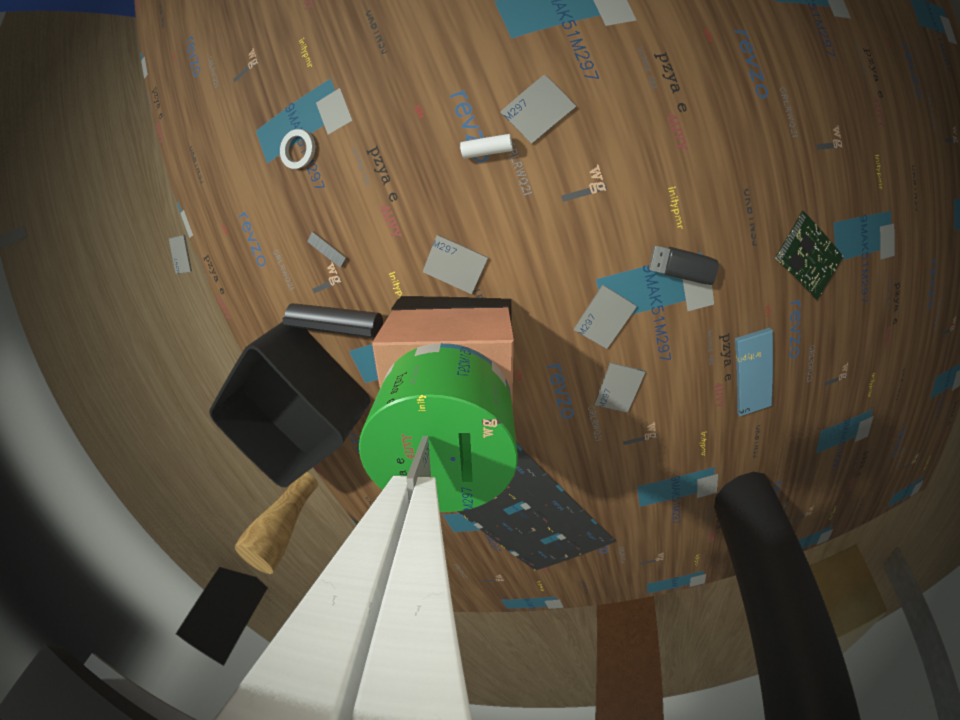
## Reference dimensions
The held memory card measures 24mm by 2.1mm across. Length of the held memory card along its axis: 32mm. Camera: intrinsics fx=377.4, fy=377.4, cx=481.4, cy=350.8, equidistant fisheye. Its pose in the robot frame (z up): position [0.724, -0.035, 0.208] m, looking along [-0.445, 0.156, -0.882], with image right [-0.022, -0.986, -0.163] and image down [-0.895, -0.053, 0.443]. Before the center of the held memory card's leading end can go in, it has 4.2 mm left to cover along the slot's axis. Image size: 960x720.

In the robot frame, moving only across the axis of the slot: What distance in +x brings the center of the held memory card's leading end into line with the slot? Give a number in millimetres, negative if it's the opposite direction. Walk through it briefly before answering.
Move right ≈ 14.5 mm, along [-0.16, -0.97, -0.15]
Move away from the camera ≈ -1.3 mm, along [-0.99, 0.16, 0.03]
x: 14.5 × -0.16 + -1.3 × -0.99 = -1.0 mm
Answer: -1.0

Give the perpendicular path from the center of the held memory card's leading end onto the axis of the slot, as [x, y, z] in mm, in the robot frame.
[-1.0, -14.3, -2.3]

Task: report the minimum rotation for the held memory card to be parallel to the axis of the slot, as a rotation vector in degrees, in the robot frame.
[0, -15, -2]

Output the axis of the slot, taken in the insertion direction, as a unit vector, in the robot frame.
[0.00, 0.16, -0.99]

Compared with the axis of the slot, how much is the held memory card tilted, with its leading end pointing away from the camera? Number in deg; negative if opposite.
15

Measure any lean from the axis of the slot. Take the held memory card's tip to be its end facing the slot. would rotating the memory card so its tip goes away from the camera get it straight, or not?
no

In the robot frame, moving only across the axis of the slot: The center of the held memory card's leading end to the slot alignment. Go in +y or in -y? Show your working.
Move right ≈ 14.5 mm, along [-0.16, -0.97, -0.15]
Move away from the camera ≈ -1.3 mm, along [-0.99, 0.16, 0.03]
y: 14.5 × -0.97 + -1.3 × 0.16 = -14.3 mm
Answer: -y

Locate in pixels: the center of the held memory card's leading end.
x=427, y=464

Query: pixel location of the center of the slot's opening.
x=465, y=458

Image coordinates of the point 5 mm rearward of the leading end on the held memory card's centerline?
x=425, y=470

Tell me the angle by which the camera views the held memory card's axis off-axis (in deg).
30°

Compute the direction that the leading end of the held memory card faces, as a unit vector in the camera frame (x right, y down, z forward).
[0.01, -0.19, 0.98]

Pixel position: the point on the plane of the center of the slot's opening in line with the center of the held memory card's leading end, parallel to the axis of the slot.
x=428, y=456

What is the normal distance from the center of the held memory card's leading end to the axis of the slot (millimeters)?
14.5 mm
